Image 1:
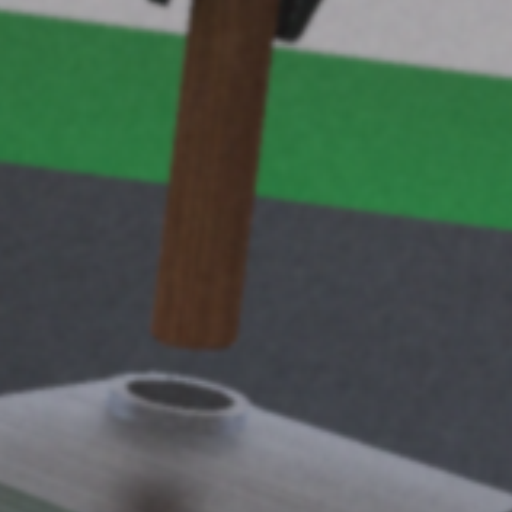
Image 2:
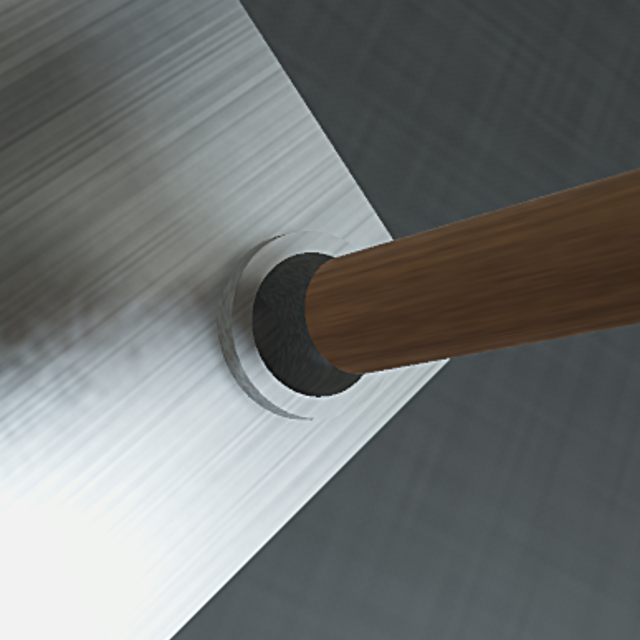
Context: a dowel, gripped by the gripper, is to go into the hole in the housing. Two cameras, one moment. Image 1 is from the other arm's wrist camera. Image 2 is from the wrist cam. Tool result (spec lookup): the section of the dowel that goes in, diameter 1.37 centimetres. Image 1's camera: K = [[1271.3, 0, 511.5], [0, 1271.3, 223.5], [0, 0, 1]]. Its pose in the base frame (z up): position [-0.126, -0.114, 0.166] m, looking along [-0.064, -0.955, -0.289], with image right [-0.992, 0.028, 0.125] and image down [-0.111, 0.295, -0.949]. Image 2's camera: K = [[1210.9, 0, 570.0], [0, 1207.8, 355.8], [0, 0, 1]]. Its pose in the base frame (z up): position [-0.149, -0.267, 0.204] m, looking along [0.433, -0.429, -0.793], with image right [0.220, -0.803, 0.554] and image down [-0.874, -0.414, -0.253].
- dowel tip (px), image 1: (193, 344)
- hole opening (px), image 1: (180, 394)
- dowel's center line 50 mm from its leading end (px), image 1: (231, 33)
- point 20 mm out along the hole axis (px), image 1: (205, 273)
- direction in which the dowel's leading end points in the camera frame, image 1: [-0.13, 0.99, 0.03]
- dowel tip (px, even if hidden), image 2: (347, 316)
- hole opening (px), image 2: (318, 324)
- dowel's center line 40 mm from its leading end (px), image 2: (615, 252)
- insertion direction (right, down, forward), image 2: [-0.69, 0.07, 0.72]
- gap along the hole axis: 8.6 mm
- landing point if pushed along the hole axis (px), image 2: (307, 323)
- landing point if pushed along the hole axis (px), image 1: (182, 396)

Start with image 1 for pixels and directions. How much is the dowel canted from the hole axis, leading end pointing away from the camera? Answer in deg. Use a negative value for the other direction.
-3

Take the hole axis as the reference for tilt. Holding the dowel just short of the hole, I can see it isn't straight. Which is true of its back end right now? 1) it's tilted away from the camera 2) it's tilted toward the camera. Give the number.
1

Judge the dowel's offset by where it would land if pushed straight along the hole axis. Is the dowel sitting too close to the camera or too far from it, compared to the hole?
Too close
